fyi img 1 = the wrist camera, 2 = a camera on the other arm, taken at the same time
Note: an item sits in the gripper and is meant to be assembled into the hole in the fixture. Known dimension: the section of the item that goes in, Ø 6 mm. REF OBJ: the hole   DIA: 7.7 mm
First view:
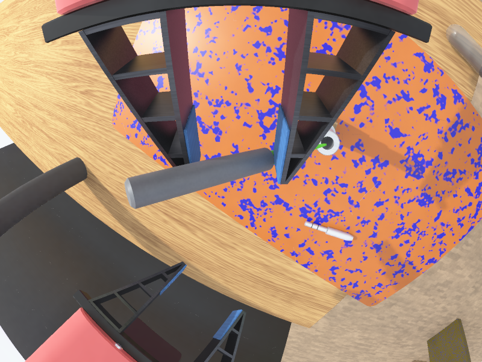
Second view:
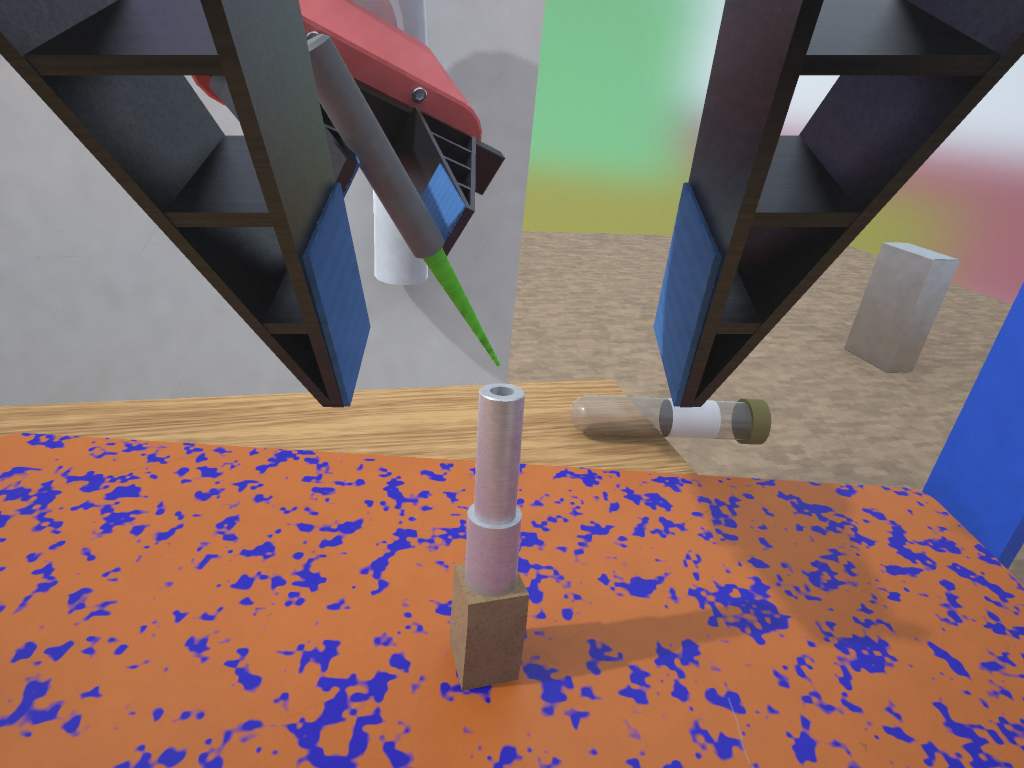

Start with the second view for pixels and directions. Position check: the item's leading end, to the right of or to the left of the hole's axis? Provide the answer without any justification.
Left
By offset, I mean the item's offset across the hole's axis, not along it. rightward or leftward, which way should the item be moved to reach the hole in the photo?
rightward
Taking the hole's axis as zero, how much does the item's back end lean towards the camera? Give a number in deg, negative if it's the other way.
22.6
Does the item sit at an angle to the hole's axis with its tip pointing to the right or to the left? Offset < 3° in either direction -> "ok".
Right
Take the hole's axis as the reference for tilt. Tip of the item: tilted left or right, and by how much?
Right by 26.5°
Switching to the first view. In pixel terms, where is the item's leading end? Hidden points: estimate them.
(325, 144)
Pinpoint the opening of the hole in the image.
(327, 143)
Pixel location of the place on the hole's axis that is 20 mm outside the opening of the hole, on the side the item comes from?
(330, 149)
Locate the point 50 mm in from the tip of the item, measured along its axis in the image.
(255, 161)
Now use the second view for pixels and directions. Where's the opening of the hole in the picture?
(502, 391)
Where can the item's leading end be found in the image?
(498, 365)
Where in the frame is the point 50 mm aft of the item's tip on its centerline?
(418, 230)
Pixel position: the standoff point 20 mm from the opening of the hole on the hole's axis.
(505, 329)
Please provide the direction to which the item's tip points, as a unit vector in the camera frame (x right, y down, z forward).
[0.39, 0.67, 0.63]
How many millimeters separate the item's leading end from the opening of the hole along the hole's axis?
8.7 mm
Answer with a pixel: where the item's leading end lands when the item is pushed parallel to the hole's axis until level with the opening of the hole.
(497, 391)
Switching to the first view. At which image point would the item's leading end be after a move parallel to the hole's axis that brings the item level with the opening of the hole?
(324, 142)
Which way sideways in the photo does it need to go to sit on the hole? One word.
right
